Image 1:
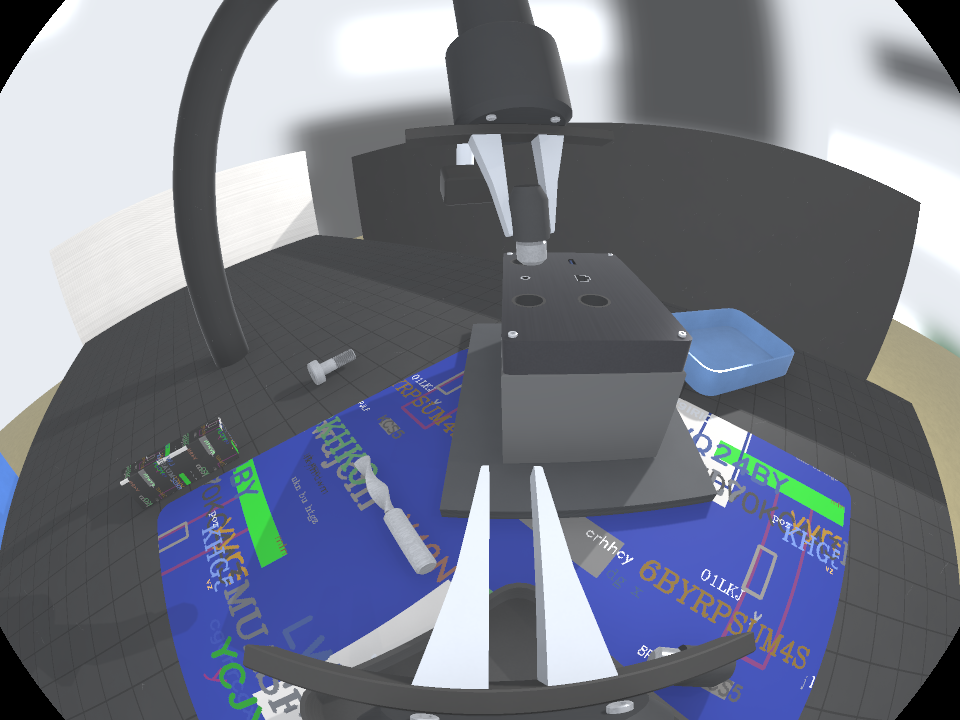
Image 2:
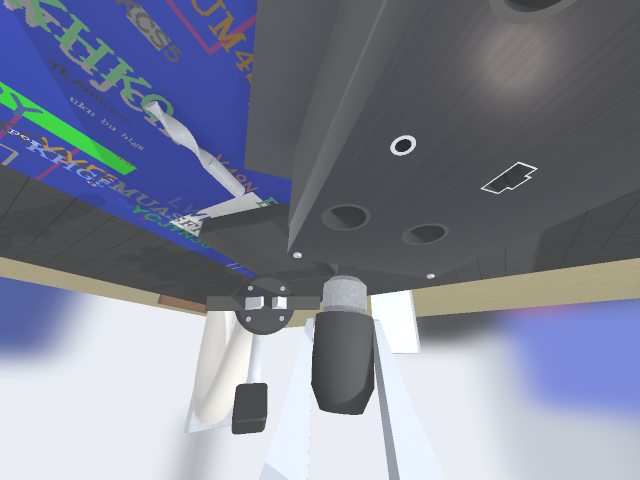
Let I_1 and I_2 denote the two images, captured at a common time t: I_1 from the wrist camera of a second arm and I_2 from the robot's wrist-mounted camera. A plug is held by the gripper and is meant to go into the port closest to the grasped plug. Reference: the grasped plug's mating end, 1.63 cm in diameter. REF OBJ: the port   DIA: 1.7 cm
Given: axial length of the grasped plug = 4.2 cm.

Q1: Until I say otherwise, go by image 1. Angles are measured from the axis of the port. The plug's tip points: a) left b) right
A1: b
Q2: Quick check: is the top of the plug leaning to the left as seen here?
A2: Yes.
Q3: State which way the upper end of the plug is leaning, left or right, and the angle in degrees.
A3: Left, 3 degrees
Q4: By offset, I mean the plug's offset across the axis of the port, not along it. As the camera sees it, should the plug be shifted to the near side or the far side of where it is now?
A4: the far side
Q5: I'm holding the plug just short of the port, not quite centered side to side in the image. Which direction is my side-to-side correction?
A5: Leftward.
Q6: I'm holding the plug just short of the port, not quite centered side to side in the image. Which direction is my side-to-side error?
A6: Rightward.
